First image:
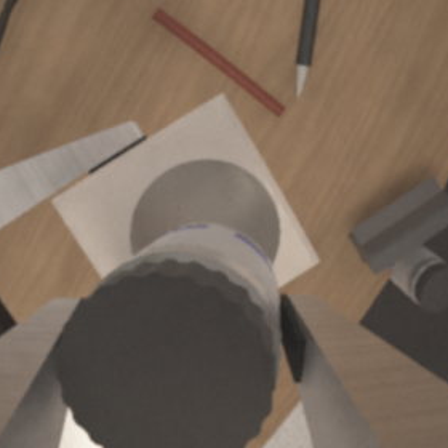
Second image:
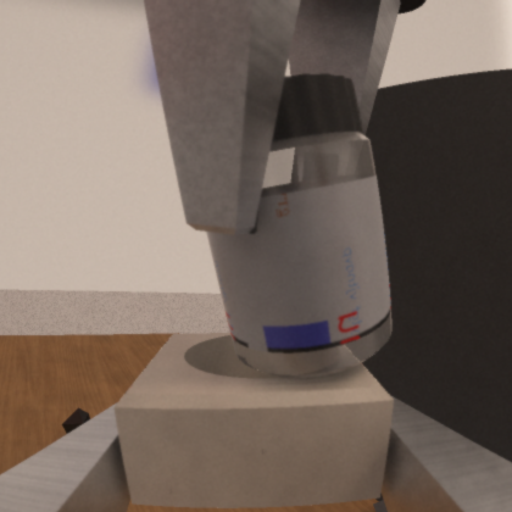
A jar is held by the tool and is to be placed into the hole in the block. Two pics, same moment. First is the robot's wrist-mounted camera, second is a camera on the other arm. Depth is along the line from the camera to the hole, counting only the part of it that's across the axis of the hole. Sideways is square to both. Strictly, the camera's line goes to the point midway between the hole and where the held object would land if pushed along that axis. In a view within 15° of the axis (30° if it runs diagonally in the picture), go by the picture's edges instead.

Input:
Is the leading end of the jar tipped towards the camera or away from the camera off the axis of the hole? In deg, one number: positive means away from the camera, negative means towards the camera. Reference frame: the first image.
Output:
8

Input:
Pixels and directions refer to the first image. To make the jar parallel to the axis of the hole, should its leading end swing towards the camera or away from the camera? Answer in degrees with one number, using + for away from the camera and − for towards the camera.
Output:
-8

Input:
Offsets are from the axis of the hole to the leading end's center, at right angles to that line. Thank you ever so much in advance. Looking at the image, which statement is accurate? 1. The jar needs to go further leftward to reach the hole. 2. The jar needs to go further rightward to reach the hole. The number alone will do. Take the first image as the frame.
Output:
2

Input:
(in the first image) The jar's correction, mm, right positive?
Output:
7 mm

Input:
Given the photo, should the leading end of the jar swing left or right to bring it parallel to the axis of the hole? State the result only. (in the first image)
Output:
left

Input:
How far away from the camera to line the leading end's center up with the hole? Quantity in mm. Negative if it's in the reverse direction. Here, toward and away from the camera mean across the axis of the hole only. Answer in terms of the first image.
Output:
-15

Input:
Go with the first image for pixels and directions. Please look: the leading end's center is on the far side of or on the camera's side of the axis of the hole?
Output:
far side
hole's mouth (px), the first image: [206, 235]
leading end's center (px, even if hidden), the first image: [206, 292]
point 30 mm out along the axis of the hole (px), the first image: [220, 261]
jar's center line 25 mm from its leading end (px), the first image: [193, 318]
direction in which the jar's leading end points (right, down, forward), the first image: [0.21, -0.07, 0.98]
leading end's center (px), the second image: [313, 339]
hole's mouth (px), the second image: [262, 351]
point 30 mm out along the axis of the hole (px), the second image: [259, 246]
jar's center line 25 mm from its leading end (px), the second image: [298, 247]
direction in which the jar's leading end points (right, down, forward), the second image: [0.21, 0.92, 0.33]
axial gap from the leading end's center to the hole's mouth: 5 mm
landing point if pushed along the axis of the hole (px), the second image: [313, 358]
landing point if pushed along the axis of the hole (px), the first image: [204, 287]

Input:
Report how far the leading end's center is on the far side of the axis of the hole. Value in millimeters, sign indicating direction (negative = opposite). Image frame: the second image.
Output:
-7

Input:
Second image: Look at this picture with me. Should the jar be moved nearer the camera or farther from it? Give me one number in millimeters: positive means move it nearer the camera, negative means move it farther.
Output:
-7 mm
